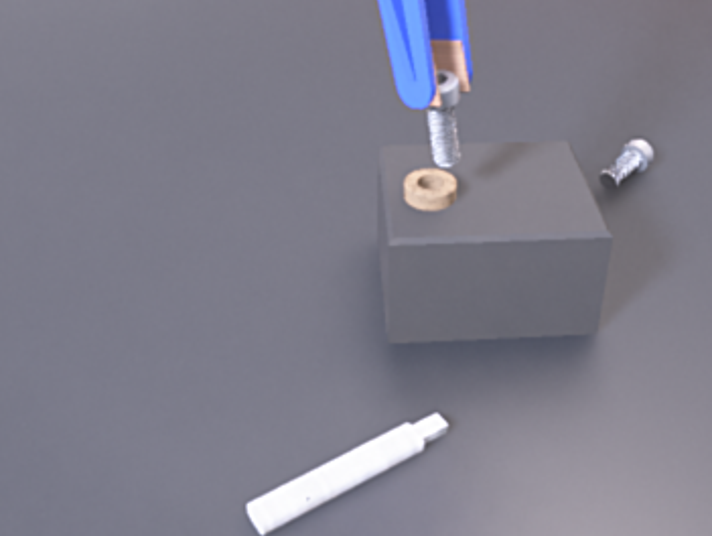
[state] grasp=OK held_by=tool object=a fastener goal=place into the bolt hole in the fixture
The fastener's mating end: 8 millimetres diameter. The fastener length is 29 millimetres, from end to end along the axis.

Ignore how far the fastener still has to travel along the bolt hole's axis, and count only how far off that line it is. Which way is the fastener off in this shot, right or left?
It's off to the right.
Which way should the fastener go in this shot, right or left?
It should go left.
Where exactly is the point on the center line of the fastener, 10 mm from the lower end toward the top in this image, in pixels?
x=443, y=132
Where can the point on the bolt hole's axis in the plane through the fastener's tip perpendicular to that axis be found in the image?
x=431, y=153
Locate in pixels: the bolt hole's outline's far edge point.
x=431, y=174
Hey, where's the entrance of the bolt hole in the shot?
x=430, y=182
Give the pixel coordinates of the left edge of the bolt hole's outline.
x=416, y=181
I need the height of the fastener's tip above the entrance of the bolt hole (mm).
10.5
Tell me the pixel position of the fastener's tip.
x=447, y=159
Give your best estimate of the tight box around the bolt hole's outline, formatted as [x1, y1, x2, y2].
[416, 174, 444, 189]
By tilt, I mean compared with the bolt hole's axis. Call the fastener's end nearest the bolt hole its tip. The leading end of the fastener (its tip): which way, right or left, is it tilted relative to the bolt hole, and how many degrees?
Right, 8.2°
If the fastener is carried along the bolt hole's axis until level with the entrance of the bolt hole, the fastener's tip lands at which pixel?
x=445, y=188
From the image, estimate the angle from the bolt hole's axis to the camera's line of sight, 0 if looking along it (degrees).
57.6
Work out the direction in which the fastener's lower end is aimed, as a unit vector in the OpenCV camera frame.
[0.12, 0.80, 0.59]
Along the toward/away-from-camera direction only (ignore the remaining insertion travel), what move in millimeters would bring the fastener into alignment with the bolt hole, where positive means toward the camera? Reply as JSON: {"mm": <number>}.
{"mm": -3.2}
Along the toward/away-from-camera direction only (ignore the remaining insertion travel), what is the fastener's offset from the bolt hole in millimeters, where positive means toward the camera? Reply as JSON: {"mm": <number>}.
{"mm": 3.2}
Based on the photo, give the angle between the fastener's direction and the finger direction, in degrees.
17.3
